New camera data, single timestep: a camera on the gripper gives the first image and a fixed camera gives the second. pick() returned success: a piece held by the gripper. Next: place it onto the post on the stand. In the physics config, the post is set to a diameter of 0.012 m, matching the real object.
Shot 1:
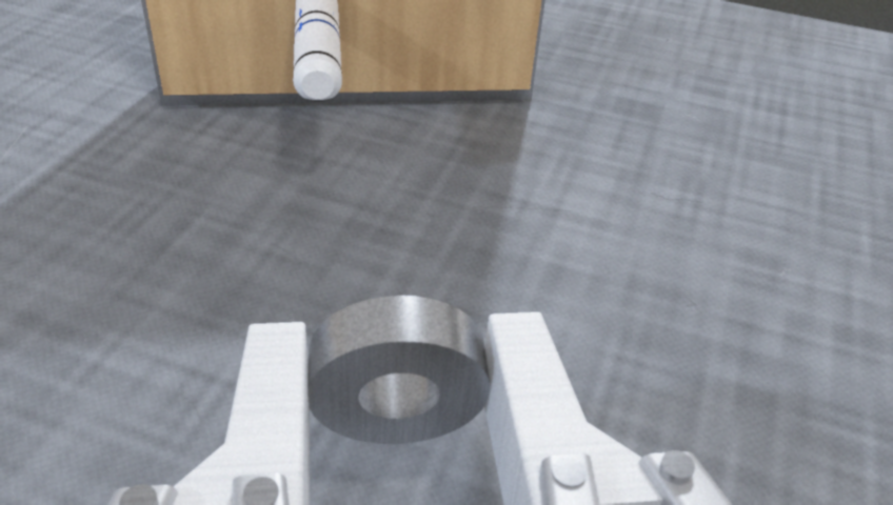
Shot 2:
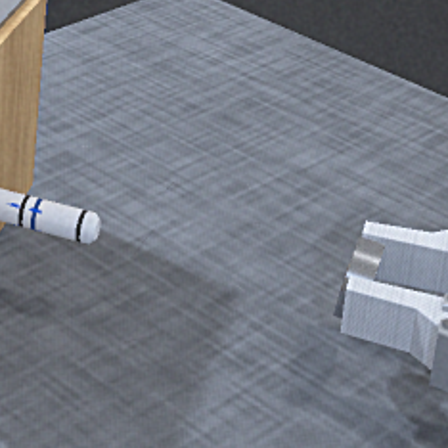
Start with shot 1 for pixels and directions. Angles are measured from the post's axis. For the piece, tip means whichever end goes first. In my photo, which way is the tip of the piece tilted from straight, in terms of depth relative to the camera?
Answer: Toward the camera
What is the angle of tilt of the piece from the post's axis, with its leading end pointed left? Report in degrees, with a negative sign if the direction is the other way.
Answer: -2
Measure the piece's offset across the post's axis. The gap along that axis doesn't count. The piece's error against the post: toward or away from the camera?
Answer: Away
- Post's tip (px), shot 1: (317, 85)
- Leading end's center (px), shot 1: (396, 350)
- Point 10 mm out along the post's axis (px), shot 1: (318, 106)
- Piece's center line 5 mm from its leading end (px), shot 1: (398, 374)
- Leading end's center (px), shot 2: (346, 275)
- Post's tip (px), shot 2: (97, 229)
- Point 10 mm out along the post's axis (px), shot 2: (123, 236)
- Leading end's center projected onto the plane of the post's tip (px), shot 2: (107, 214)
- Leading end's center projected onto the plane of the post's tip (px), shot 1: (370, 87)
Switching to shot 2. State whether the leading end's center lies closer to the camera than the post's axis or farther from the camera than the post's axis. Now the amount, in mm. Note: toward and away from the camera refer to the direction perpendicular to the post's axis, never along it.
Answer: 11.3 mm farther
